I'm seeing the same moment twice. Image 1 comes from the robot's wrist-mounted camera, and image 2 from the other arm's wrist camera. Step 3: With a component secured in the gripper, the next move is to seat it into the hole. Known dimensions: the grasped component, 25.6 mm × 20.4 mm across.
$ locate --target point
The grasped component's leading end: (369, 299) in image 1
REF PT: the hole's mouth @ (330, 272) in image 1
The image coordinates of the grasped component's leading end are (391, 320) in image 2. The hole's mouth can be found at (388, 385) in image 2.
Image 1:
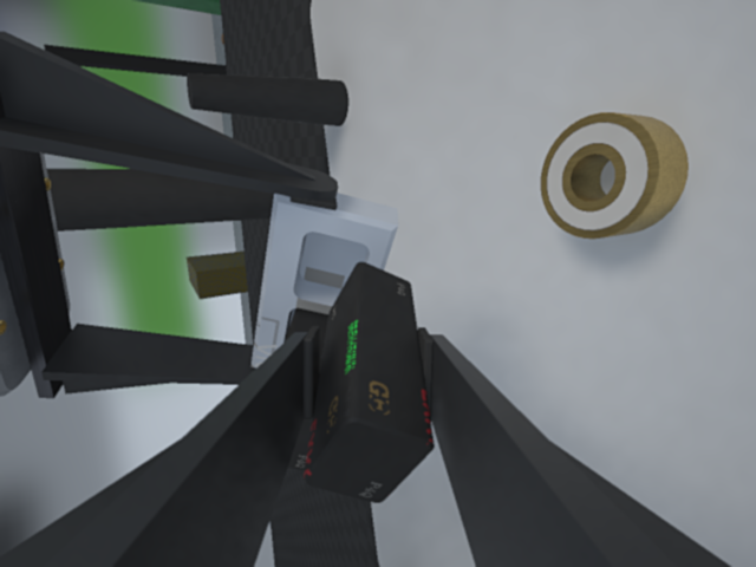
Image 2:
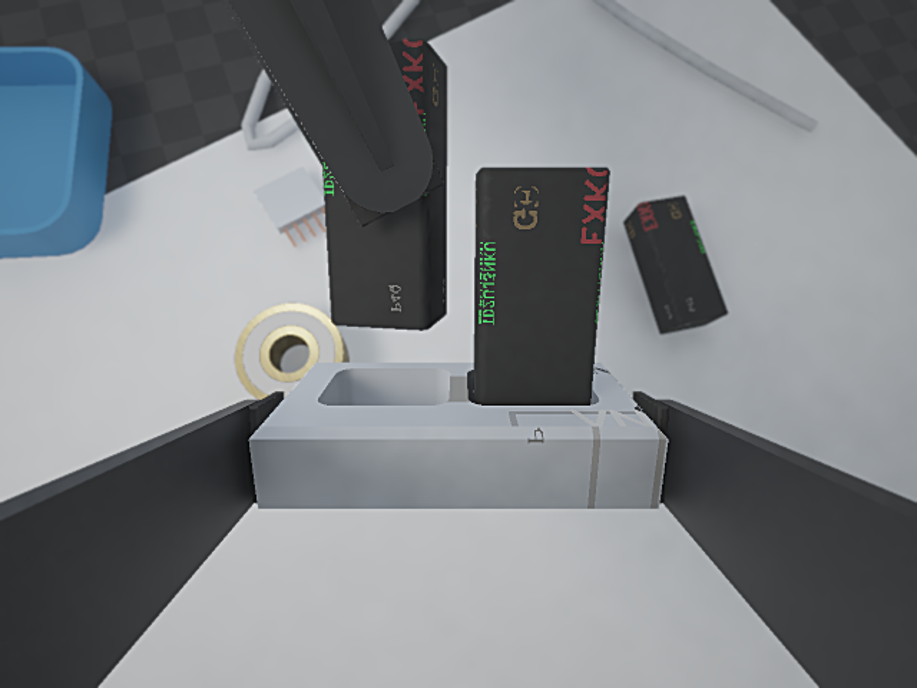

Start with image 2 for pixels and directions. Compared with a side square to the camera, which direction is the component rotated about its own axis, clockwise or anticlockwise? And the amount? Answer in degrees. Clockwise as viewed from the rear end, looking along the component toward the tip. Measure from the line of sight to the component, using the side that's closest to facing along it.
clockwise, 20°

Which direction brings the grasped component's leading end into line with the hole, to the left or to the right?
left

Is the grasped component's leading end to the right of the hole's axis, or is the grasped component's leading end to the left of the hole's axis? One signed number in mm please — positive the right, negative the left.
1.4

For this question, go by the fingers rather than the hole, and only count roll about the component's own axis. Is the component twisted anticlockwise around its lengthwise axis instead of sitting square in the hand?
no

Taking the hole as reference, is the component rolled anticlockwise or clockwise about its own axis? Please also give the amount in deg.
clockwise, 12°

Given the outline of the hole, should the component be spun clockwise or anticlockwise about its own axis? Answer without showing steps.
anticlockwise

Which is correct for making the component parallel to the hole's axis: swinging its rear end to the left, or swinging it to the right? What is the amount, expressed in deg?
left, 1°

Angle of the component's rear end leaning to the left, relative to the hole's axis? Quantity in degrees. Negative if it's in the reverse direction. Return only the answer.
-1

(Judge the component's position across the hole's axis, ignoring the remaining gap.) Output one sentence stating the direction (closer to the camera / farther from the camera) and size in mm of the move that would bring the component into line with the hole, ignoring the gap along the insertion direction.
Move it 14.8 mm closer to the camera.

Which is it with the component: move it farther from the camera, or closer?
Move it closer to the camera, 14.8 mm.

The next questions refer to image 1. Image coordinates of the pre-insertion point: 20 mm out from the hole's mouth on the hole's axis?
(322, 304)

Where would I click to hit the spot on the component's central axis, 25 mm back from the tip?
(368, 349)

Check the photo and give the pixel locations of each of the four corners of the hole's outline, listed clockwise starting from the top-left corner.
(304, 229), (372, 246), (353, 311), (291, 297)

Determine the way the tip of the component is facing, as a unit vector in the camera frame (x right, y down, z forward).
[-0.01, -0.55, 0.84]

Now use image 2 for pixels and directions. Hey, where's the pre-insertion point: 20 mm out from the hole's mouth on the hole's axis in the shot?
(384, 302)

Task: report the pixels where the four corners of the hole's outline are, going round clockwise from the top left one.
(339, 368), (450, 368), (448, 405), (313, 405)

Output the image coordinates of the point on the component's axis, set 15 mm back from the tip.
(390, 261)

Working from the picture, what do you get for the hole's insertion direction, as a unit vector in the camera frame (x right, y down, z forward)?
[0.00, 0.96, 0.28]

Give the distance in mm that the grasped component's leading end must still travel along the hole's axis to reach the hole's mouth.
12.2 mm

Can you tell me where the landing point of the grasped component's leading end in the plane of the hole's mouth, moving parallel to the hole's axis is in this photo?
(393, 364)

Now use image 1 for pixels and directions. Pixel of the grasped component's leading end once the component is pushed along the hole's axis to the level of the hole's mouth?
(370, 280)
